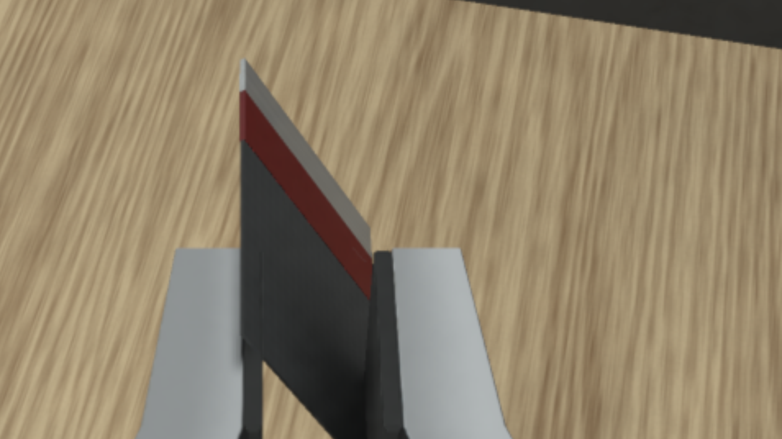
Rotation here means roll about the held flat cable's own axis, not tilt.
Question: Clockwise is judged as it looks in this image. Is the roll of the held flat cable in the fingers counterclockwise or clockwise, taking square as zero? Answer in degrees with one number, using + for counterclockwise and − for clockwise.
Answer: +28.3
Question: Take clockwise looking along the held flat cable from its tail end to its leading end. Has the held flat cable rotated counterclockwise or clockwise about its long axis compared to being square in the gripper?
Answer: Counterclockwise
